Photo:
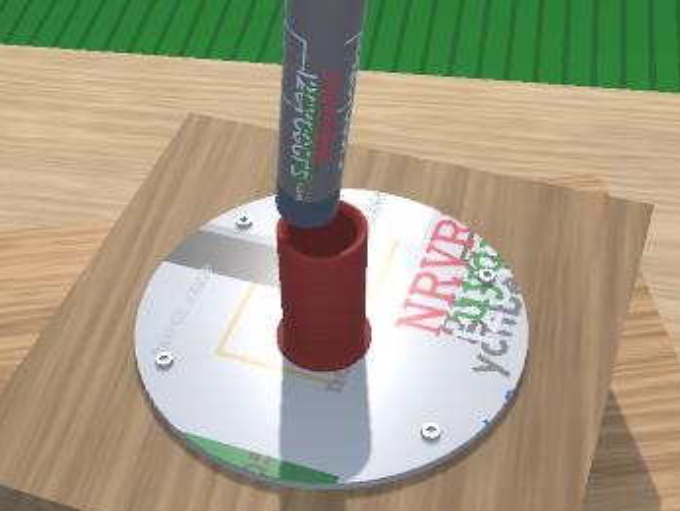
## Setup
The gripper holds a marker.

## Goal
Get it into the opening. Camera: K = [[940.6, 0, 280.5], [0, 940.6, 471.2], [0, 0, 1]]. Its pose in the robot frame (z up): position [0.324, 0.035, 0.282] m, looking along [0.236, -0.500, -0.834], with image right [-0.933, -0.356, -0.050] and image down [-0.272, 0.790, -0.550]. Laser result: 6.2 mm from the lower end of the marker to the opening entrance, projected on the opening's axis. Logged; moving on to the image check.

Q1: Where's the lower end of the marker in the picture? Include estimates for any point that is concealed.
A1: (306, 205)
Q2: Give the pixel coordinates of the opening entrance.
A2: (322, 227)
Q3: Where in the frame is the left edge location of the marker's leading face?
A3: (279, 204)
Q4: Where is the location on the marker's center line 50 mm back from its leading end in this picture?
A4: (322, 37)
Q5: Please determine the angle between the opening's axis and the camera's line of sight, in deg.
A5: 48 degrees
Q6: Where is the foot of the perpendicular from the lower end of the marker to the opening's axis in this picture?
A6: (321, 208)
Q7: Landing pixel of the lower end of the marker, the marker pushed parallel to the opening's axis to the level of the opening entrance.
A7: (307, 224)
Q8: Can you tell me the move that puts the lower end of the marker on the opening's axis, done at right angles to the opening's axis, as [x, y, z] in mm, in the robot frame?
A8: [-3.9, -0.1, 0.0]
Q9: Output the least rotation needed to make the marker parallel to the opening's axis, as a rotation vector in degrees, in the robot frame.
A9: [7, 8, 0]
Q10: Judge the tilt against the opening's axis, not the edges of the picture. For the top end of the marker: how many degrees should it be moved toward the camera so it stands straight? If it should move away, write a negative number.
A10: -10°
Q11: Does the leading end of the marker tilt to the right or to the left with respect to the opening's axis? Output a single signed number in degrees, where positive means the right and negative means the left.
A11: -5
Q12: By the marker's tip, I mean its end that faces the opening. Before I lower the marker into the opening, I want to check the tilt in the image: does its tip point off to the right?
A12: No
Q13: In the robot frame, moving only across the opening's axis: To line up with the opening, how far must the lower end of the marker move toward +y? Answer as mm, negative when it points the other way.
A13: 0
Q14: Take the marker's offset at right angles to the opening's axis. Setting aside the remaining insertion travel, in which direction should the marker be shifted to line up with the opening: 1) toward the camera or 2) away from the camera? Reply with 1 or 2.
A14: 1
